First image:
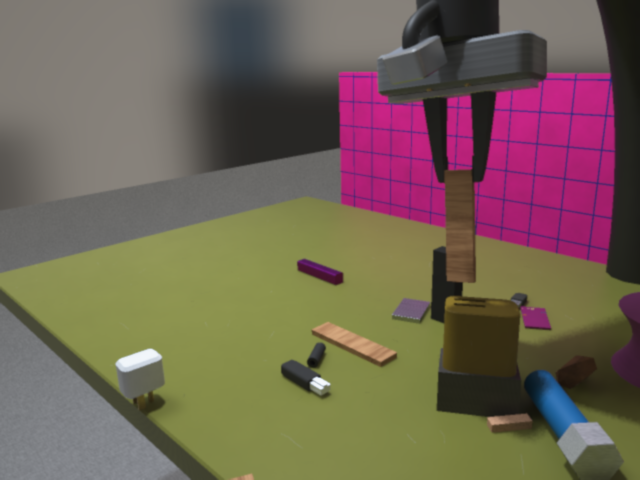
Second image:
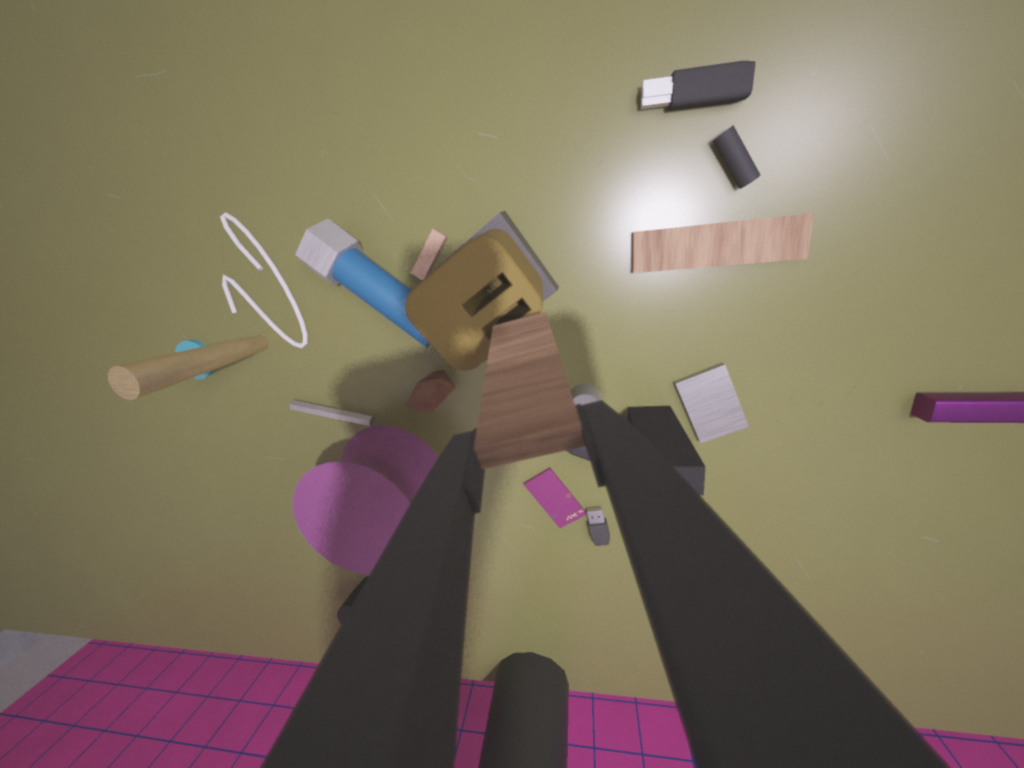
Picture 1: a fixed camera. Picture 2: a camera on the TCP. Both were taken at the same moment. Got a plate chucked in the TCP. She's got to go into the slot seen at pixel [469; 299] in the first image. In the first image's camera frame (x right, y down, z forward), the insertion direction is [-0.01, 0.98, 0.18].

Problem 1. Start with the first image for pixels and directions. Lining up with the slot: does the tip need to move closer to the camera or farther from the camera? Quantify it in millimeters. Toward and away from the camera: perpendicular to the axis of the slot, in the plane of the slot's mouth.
3 mm closer

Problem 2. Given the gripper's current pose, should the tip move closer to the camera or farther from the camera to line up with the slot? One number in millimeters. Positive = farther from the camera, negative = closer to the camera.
-3

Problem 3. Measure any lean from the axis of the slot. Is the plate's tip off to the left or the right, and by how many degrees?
The right, 4°

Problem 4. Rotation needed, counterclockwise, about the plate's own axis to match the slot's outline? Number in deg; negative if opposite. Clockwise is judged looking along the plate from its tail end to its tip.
23

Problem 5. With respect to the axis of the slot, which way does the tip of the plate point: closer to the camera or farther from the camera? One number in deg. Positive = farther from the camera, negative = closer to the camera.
-2

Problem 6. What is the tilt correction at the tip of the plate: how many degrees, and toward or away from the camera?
2° away from the camera
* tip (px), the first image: (461, 281)
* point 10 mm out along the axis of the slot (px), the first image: (470, 289)
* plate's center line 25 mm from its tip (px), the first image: (460, 253)
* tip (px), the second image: (520, 325)
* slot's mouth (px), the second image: (505, 320)
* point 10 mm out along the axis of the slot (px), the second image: (503, 325)
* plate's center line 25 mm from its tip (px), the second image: (522, 342)
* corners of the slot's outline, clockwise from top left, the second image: (480, 329), (521, 298), (531, 310), (490, 340)
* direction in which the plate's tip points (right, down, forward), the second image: [0.00, -0.42, 0.91]
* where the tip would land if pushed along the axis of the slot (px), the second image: (522, 315)
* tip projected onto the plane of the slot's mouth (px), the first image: (460, 298)
